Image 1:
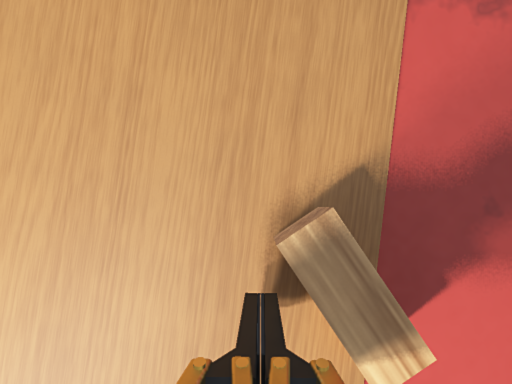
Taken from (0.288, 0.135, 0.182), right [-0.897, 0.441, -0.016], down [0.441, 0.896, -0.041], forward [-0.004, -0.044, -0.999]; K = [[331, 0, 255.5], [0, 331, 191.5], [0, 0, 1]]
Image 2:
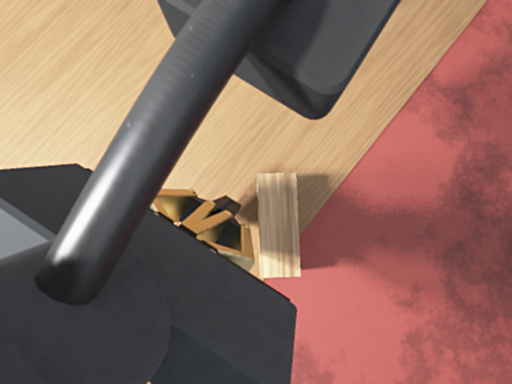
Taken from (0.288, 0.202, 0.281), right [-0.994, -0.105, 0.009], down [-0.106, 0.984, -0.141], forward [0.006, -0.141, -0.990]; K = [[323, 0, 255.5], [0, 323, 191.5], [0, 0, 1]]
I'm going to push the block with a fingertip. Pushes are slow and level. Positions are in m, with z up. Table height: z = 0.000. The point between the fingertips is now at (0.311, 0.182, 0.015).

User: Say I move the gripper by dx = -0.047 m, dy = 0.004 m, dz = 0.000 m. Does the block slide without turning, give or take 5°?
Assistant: No

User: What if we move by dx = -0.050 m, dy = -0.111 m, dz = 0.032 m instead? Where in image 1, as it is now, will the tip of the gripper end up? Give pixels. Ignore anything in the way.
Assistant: (250, 38)

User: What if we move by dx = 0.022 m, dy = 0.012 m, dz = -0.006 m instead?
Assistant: (231, 346)
